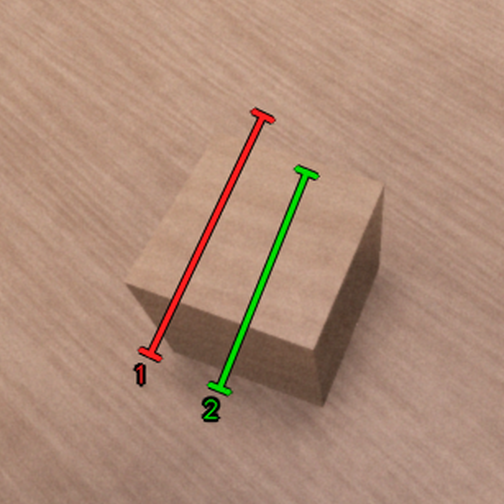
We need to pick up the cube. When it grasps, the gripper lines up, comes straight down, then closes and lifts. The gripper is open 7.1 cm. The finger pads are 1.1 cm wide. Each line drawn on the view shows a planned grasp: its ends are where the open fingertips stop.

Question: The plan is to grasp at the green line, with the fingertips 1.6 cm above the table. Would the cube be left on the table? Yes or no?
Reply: No
